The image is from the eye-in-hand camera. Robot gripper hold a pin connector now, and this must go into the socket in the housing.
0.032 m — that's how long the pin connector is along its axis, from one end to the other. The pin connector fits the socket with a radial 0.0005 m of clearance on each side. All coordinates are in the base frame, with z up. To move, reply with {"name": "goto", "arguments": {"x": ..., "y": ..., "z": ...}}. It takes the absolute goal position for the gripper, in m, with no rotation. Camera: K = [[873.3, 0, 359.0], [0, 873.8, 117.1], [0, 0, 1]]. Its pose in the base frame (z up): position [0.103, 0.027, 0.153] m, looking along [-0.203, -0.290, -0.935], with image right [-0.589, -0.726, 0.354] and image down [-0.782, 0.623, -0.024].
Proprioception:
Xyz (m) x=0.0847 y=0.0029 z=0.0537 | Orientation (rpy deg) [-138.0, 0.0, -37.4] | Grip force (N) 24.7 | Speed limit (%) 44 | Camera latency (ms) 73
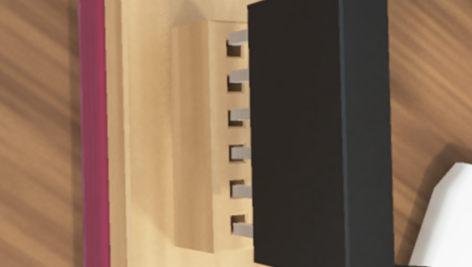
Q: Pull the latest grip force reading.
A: 24.7 N

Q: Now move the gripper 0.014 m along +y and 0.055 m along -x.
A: {"name": "goto", "arguments": {"x": 0.0297, "y": 0.0169, "z": 0.0537}}
